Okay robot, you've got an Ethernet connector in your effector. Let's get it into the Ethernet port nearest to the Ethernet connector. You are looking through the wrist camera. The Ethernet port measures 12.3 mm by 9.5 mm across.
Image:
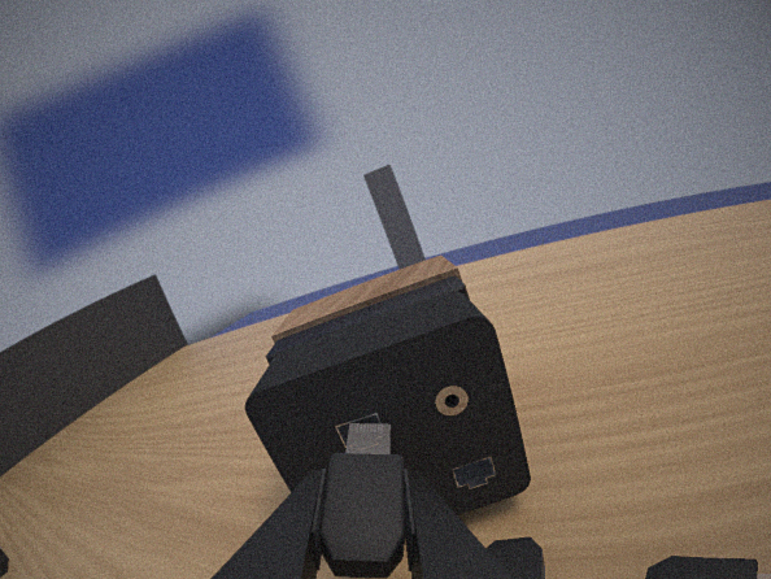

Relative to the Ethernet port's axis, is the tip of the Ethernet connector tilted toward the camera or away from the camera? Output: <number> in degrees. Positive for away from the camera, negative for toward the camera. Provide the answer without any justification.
-9.9

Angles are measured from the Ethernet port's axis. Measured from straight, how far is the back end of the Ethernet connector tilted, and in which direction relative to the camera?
9.9°, away from the camera

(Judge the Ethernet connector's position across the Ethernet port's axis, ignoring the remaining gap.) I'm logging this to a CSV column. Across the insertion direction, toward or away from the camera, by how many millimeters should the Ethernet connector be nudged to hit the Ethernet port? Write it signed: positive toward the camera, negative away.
-1

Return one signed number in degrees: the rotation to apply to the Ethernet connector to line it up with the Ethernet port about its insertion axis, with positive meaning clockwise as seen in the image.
-20.8
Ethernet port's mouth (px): (360, 430)
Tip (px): (370, 431)
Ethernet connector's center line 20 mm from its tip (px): (366, 482)
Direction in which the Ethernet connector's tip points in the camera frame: [0.04, -0.50, 0.87]
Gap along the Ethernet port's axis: 2 mm
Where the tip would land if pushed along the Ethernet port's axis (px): (370, 428)
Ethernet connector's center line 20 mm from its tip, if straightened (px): (368, 472)
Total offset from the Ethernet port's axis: 3 mm
